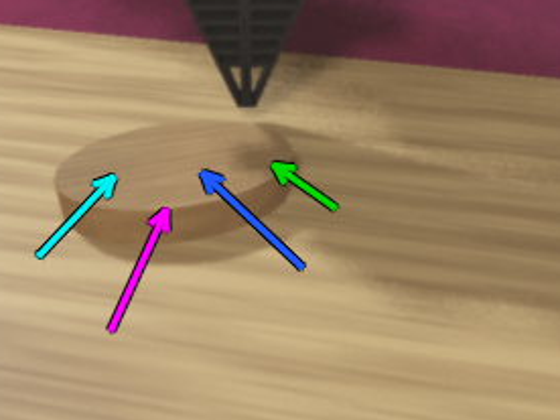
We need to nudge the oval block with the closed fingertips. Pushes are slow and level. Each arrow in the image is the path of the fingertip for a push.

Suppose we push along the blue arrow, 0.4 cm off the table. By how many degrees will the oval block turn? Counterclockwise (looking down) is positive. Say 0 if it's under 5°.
23
